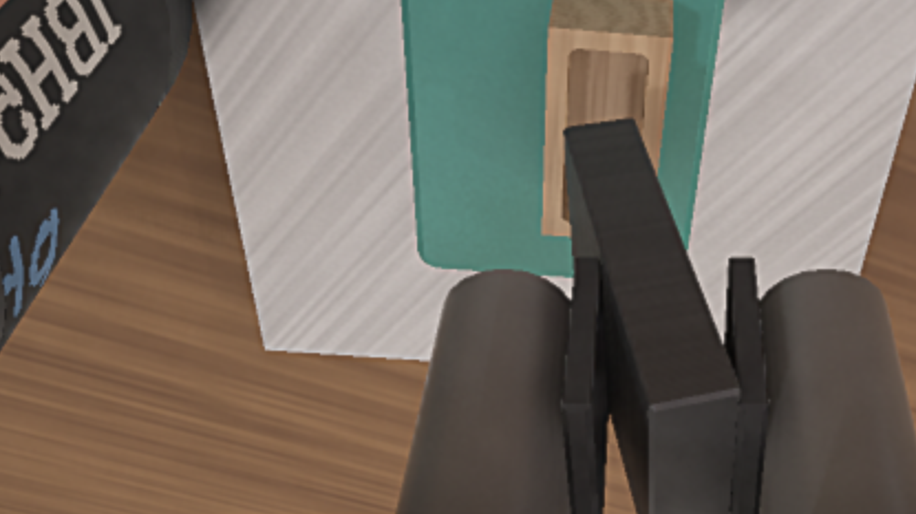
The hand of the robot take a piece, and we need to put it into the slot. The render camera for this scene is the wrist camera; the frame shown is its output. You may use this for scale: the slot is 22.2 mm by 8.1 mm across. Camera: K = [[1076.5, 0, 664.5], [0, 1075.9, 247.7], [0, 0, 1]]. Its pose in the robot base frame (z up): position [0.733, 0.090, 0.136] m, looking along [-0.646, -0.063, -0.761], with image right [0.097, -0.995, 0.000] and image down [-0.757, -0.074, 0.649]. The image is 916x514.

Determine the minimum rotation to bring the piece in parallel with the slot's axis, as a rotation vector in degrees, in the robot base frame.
[-14, 1, 0]

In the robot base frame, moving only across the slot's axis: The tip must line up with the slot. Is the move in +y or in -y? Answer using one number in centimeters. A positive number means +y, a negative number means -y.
0.04

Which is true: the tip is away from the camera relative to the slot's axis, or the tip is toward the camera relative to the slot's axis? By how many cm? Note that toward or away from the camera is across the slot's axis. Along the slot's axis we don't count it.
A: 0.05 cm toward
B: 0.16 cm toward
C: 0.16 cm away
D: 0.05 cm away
C

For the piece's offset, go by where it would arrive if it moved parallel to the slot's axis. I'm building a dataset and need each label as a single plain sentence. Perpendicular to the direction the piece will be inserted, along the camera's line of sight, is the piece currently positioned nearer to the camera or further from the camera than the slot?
It is positioned further from the camera.

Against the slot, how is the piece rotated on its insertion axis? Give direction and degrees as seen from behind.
Anticlockwise 6°

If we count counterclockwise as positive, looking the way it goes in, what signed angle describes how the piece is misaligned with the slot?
6°

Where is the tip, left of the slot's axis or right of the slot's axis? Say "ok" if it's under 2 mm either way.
ok

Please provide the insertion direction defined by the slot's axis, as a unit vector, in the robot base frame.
[0.00, 0.00, -1.00]

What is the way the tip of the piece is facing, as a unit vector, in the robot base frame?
[0.01, 0.25, -0.97]

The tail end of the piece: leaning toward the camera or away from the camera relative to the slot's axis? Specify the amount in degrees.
away, 1°

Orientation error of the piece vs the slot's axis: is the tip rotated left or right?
left
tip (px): (602, 205)
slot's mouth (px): (602, 143)
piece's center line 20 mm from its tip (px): (649, 349)
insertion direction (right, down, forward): [0.00, -0.65, 0.76]
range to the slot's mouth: 11.4 cm

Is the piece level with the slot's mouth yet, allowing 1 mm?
no
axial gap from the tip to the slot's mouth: 0.85 cm
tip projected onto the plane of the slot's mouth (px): (606, 155)
